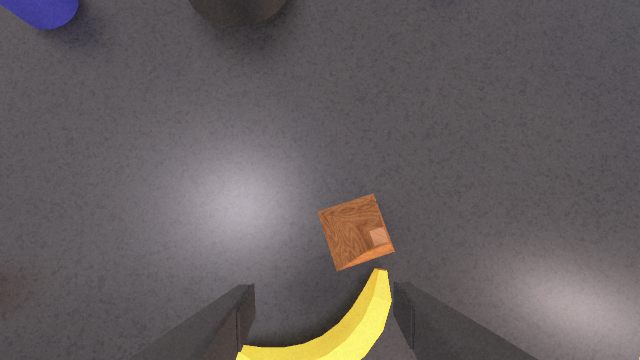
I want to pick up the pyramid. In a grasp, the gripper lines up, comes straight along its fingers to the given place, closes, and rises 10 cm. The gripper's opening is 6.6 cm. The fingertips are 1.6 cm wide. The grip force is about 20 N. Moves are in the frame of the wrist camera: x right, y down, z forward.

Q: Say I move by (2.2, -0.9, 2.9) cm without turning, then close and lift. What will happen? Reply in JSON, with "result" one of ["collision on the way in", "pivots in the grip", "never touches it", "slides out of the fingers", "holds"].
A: {"result": "slides out of the fingers"}

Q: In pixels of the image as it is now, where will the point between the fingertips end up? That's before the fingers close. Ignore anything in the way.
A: (359, 259)

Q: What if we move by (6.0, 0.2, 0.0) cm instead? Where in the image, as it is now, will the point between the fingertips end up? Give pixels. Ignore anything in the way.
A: (449, 303)

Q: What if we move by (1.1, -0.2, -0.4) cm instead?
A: (349, 299)

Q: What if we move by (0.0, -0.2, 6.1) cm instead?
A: (323, 253)

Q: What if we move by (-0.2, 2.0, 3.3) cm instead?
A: (320, 303)

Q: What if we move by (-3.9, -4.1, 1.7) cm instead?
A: (252, 208)

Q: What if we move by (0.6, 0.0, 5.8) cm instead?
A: (330, 257)

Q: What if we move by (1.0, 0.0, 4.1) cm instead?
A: (338, 266)
